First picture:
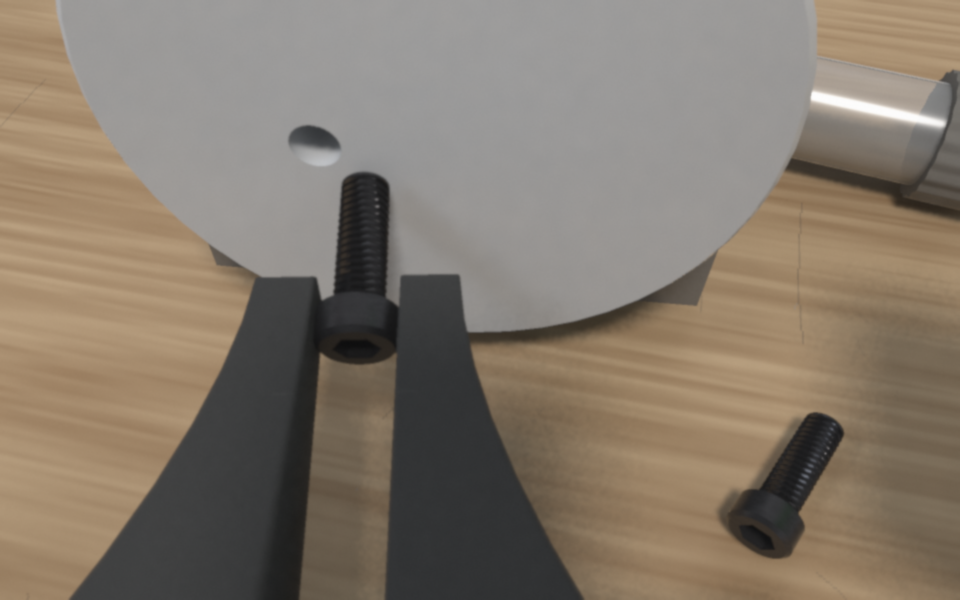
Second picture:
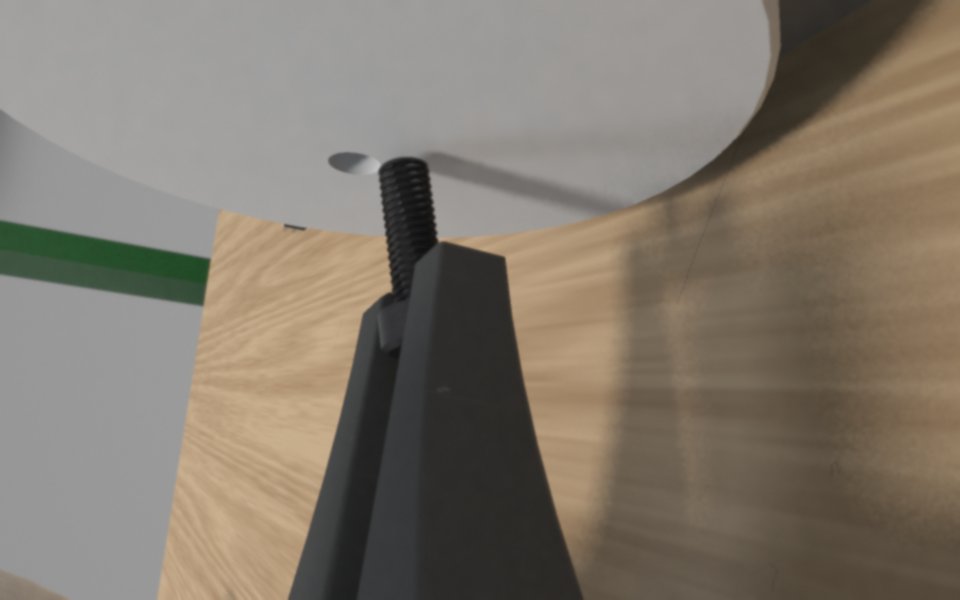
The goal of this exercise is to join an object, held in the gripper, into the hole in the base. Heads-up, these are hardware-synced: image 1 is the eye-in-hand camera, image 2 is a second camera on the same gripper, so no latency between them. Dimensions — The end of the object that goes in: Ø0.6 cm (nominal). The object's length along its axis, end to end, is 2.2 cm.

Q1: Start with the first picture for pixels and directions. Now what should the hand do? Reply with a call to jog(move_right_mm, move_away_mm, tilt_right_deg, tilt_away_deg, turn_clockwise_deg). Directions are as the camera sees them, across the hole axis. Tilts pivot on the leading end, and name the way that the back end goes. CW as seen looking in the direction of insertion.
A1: jog(-7.0, -1.9, -9, -6, 0)
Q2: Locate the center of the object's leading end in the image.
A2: (365, 185)
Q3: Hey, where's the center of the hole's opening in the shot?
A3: (314, 146)
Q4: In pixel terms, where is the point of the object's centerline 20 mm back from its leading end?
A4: (357, 335)
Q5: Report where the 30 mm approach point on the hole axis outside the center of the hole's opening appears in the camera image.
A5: (245, 358)
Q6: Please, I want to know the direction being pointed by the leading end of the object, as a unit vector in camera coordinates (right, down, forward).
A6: [-0.02, -0.88, 0.47]
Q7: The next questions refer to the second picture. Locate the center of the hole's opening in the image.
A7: (354, 163)
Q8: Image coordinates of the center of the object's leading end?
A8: (403, 167)
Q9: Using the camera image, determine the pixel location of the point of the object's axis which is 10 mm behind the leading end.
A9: (413, 248)
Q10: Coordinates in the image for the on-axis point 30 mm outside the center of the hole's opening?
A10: (329, 415)
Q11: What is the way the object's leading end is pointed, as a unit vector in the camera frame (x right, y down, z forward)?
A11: [-0.14, -0.95, 0.29]
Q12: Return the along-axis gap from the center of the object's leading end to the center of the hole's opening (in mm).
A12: 1.8 mm
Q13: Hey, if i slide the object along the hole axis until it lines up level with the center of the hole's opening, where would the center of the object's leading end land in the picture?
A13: (404, 153)
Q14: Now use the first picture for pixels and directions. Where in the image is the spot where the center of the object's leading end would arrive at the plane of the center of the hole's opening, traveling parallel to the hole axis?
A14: (368, 175)
